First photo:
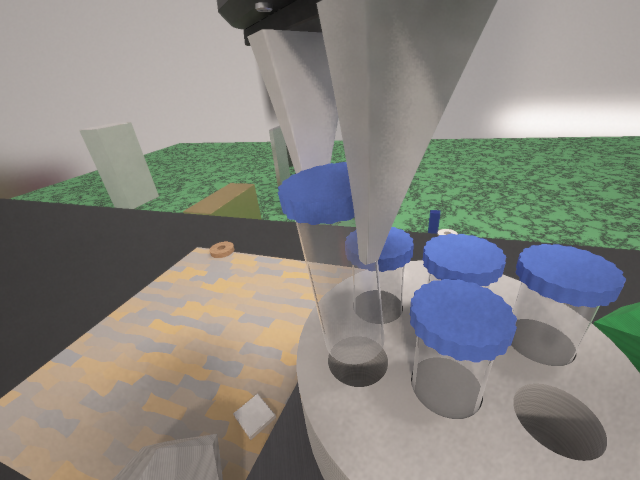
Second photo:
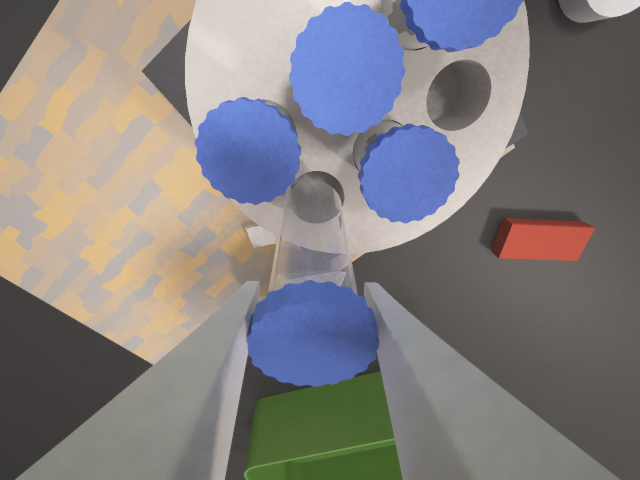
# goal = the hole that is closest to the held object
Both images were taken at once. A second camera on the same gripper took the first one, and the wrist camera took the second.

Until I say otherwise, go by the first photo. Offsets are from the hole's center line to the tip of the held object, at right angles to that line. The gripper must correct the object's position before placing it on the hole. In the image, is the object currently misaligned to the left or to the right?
To the left
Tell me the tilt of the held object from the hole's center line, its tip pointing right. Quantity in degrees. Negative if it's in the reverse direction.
4.7
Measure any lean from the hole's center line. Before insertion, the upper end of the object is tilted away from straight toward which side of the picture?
Left
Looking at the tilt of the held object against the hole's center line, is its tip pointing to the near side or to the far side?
Far side
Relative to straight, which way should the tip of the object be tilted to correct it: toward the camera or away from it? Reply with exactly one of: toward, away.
toward
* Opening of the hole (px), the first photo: (357, 359)
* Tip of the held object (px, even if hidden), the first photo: (354, 339)
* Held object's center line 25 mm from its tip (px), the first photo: (348, 302)
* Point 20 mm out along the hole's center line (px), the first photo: (356, 331)
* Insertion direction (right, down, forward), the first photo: [0.09, 0.87, 0.49]
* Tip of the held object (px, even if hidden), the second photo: (312, 206)
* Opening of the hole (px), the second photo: (316, 198)
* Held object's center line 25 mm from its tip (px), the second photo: (312, 233)
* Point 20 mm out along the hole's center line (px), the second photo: (317, 213)
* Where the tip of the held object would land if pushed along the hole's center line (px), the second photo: (312, 198)
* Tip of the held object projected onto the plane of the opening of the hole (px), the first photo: (355, 356)
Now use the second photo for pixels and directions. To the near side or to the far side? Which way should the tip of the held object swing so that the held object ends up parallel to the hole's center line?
Far side
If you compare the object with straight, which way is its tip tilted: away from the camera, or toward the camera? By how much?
Toward the camera, 5.2 degrees
